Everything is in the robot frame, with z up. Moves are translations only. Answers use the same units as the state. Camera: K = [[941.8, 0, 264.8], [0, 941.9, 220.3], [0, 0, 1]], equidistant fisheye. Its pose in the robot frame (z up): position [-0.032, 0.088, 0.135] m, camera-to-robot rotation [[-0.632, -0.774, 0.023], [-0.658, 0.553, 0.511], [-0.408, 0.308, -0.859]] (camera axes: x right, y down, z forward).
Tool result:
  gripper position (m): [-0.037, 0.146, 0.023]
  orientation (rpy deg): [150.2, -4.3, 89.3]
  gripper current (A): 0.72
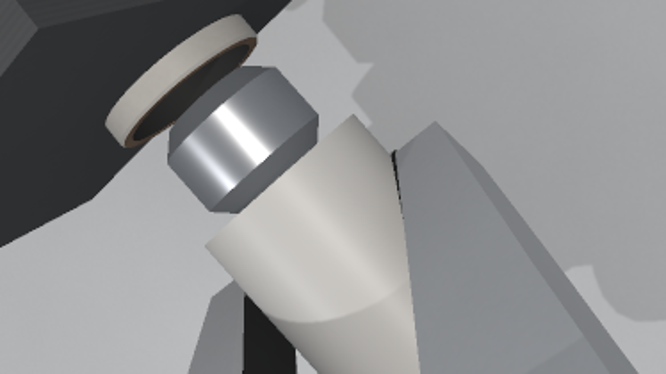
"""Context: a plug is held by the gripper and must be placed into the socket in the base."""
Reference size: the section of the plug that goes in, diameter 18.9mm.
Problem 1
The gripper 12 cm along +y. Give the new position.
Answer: [-0.037, 0.266, 0.023]
